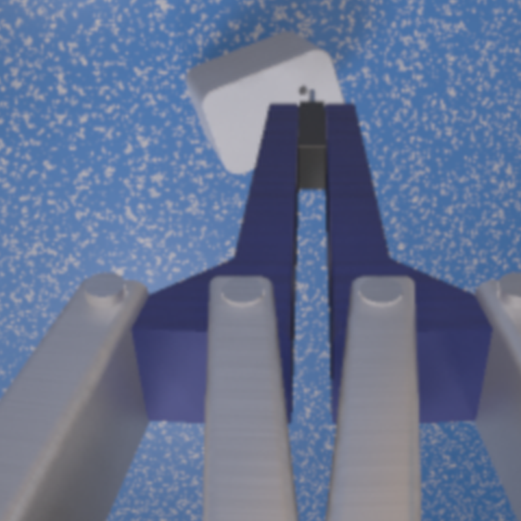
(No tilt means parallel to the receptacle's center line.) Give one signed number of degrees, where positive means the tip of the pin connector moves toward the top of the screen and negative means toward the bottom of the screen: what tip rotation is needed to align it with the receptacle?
-7.5
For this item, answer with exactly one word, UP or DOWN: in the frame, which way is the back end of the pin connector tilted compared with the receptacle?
DOWN
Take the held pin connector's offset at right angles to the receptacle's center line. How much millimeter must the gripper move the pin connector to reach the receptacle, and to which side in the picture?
1.9 mm to the right
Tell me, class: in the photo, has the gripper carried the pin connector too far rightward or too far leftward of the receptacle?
It has carried it too far leftward.
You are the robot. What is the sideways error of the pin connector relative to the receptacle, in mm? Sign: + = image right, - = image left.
-1.9 mm
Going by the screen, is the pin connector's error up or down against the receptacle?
The error is up on the screen.
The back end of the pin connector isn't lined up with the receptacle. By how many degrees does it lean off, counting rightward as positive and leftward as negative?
-18.6°
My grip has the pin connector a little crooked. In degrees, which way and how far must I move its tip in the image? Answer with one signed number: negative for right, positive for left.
18.6°
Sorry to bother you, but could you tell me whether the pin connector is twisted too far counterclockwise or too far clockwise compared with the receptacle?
Clockwise
